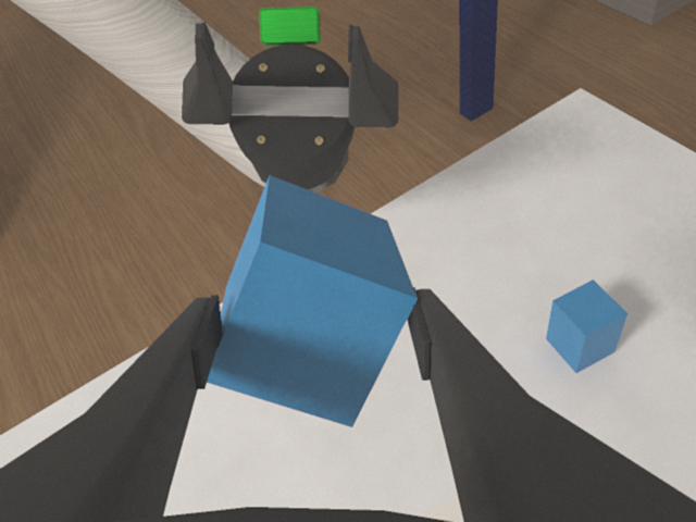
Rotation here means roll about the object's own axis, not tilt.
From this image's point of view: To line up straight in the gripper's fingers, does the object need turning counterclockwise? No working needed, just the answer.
Yes
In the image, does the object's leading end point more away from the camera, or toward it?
Away
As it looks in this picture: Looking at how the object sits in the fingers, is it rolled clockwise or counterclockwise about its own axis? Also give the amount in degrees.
Clockwise, 25 degrees
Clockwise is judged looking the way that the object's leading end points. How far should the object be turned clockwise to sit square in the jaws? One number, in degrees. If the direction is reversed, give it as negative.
-25
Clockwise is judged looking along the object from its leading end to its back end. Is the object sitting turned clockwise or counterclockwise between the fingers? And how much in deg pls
Counterclockwise, 25 degrees
